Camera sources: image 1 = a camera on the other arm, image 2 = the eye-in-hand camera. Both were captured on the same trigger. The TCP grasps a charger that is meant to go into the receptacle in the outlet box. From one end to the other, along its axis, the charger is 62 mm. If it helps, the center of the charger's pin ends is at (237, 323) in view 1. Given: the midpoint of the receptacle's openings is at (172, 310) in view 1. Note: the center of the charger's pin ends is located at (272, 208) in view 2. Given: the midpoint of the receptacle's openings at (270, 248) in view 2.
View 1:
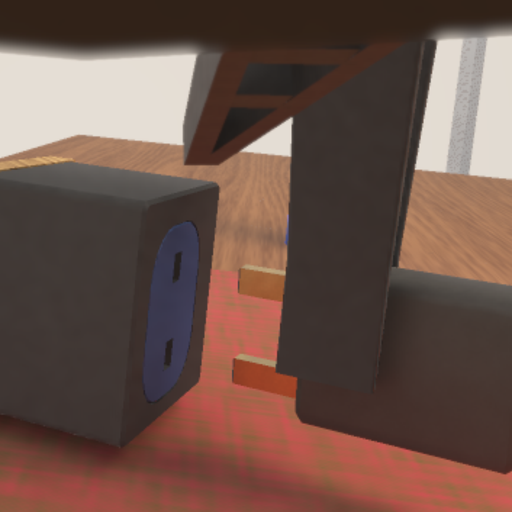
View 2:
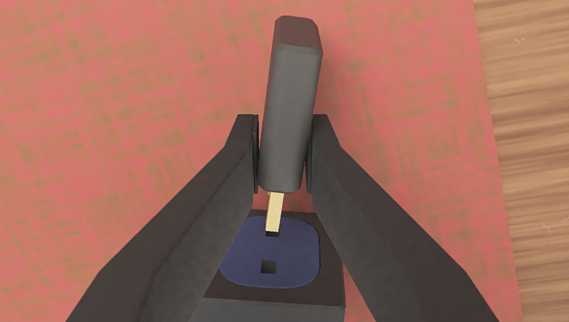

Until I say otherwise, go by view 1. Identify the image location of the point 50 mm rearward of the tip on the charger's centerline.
(462, 369)

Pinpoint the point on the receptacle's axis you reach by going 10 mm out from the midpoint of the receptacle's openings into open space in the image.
(211, 318)

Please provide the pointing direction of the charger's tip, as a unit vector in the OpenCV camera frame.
[-0.85, -0.10, 0.51]

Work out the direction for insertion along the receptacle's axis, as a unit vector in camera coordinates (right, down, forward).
[-0.90, -0.12, 0.43]

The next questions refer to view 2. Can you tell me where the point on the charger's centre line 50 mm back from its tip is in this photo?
(292, 69)

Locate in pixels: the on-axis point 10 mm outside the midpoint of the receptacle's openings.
(271, 224)

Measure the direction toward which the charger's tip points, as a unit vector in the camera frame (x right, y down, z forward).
[-0.13, 0.89, 0.45]

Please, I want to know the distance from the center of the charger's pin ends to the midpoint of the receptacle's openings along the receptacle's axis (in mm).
16.4 mm

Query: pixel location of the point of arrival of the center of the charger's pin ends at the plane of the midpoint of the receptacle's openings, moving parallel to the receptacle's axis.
(271, 248)

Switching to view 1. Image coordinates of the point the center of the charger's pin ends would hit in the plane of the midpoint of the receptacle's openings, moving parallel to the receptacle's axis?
(172, 310)

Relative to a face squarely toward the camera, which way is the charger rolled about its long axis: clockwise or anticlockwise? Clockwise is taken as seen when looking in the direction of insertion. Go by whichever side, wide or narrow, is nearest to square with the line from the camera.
anticlockwise

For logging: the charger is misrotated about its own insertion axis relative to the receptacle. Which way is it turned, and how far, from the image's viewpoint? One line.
counterclockwise 3 degrees

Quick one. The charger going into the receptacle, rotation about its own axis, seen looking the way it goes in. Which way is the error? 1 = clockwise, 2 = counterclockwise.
2

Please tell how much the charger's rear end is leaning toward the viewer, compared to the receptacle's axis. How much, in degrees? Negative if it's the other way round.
5
